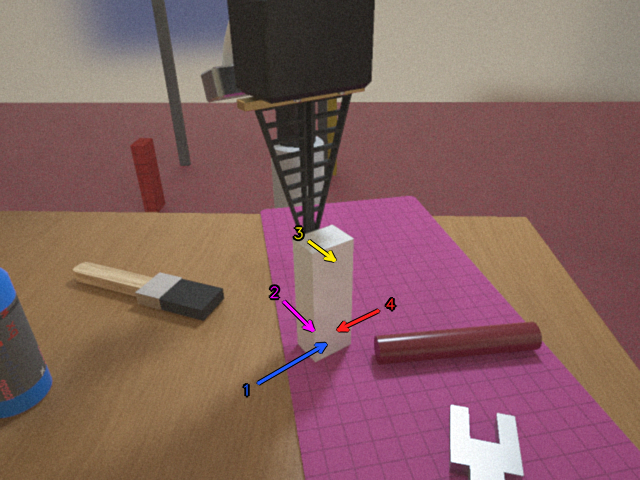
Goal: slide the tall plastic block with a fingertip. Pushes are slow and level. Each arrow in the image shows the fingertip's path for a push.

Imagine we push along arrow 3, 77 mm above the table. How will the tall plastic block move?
It starts to tip over.
